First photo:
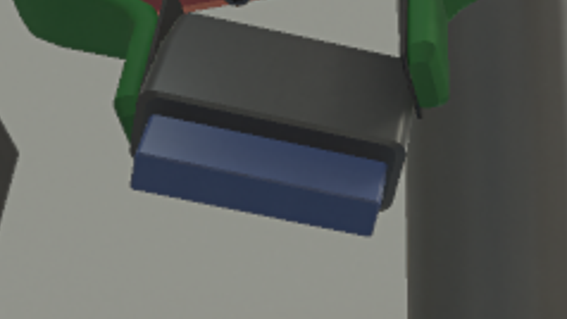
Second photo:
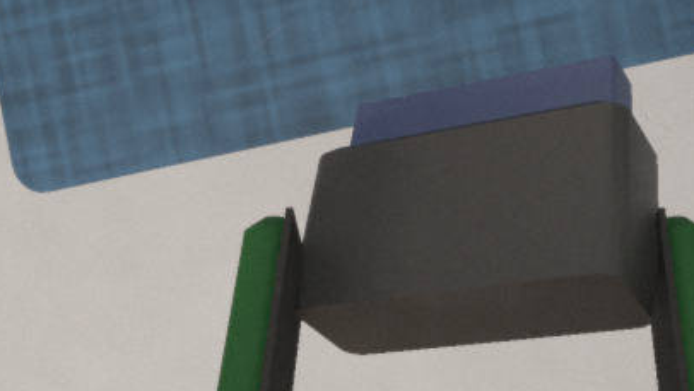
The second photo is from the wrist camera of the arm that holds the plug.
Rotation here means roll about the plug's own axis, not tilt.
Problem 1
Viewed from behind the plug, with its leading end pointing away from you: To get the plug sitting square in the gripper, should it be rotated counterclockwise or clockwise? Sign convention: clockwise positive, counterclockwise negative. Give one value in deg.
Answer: 25
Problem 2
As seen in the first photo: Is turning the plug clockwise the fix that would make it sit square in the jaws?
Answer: no
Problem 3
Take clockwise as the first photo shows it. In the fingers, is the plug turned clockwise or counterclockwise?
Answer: clockwise
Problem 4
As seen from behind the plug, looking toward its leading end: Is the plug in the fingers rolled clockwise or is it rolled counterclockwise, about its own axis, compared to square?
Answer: counterclockwise
